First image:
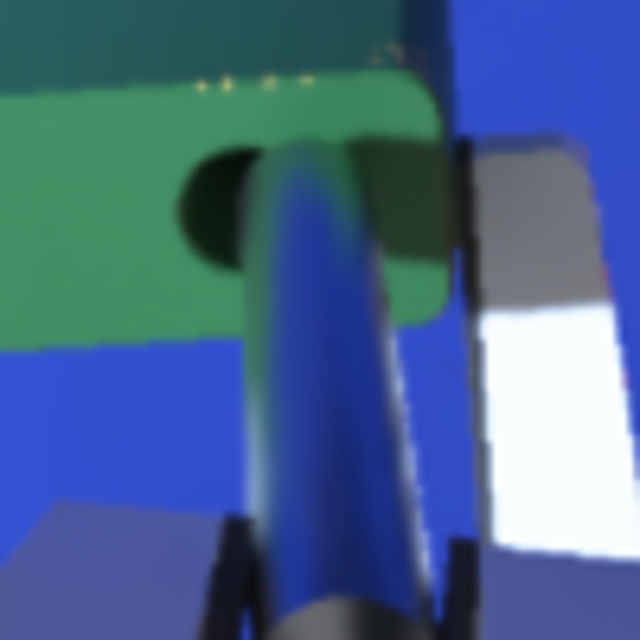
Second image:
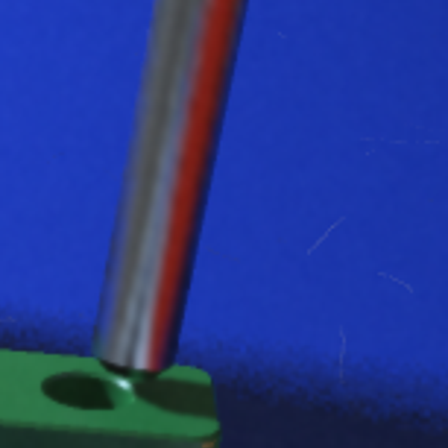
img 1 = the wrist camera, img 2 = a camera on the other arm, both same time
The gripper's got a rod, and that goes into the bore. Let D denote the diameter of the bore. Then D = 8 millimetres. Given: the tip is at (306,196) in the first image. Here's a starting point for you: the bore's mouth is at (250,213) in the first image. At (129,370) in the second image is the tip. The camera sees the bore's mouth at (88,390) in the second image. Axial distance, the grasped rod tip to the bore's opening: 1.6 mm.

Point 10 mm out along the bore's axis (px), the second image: (99,285)
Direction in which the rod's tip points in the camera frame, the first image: [-0.03, -0.41, 0.91]
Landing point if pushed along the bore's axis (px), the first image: (308,185)

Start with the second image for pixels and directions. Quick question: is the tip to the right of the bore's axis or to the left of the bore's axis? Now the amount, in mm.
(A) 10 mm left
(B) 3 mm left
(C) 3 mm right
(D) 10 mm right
C

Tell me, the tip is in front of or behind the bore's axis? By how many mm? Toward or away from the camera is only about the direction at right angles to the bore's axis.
Behind, 2 mm

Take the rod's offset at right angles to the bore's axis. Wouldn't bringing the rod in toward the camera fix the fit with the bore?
Yes
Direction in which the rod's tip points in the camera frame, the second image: [-0.16, 0.91, 0.37]

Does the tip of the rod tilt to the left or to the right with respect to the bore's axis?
Left

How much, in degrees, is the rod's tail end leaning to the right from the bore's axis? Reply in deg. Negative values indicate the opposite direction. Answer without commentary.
+4
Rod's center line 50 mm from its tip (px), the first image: (332,506)

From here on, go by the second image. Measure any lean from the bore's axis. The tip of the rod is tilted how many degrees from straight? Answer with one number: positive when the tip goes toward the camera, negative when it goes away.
+7°

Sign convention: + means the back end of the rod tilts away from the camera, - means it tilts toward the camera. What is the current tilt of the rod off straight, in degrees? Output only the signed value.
+7
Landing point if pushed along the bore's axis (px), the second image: (127,387)
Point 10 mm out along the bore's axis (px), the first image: (239,284)
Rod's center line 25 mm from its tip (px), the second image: (183,89)

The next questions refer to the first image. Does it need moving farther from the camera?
Yes.

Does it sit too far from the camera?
No.
